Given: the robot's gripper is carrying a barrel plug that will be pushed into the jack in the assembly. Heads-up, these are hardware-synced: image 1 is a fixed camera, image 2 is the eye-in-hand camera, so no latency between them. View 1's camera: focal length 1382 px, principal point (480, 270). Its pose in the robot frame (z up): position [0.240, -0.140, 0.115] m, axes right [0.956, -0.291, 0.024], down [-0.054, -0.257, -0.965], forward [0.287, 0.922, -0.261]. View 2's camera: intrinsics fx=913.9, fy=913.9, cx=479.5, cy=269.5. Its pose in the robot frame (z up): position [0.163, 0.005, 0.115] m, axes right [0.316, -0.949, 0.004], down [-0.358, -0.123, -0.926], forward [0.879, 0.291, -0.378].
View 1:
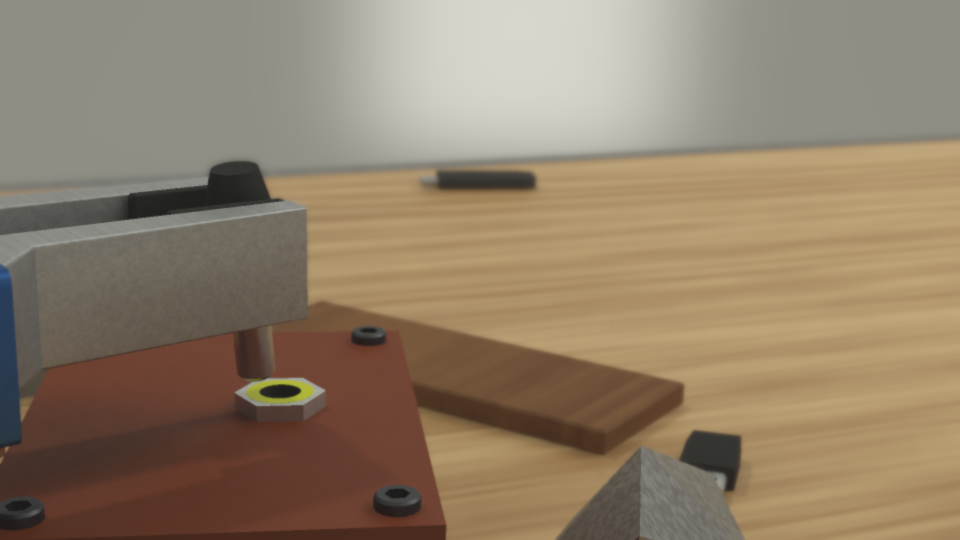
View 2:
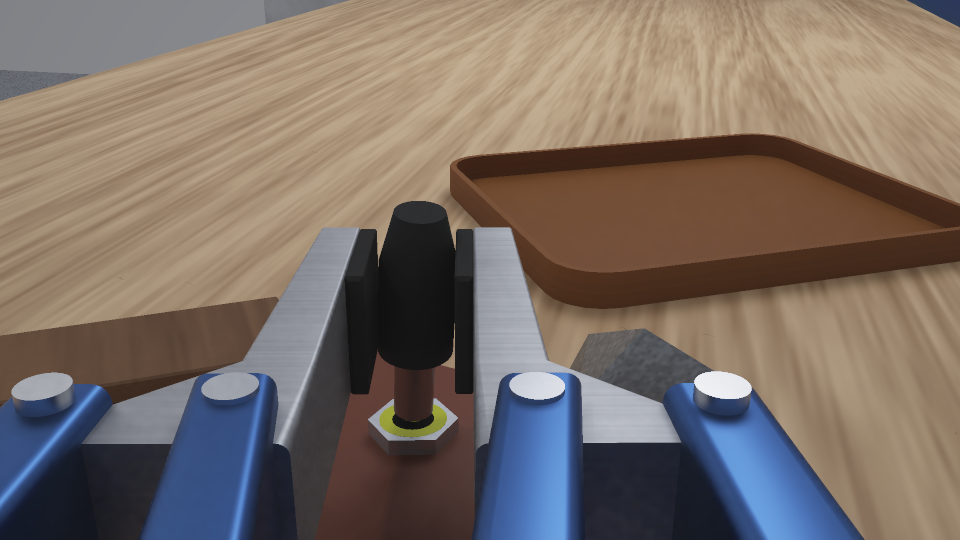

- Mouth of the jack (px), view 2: (413, 418)
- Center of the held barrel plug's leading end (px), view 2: (413, 413)
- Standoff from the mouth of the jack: 3 mm
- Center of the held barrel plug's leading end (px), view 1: (257, 375)
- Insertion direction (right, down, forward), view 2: [0.00, 0.93, 0.38]
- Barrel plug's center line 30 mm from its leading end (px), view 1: (235, 176)
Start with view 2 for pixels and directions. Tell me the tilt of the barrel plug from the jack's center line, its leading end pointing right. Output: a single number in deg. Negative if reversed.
-3
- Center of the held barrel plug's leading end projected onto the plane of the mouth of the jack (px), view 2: (413, 433)
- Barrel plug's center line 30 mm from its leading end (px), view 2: (419, 221)
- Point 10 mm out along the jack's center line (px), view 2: (411, 357)
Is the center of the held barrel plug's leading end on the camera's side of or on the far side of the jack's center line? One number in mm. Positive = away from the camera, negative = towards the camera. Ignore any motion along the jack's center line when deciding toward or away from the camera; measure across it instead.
-4
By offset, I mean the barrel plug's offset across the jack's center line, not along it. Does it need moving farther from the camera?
Yes.
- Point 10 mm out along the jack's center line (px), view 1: (279, 326)
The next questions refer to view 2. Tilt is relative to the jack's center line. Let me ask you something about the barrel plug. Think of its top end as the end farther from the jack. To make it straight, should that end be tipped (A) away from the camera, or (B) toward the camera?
A
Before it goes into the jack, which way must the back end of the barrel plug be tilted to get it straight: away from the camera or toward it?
The back end must be tilted 7° away from the camera.
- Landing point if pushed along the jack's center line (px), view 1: (257, 397)
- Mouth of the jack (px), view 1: (280, 391)
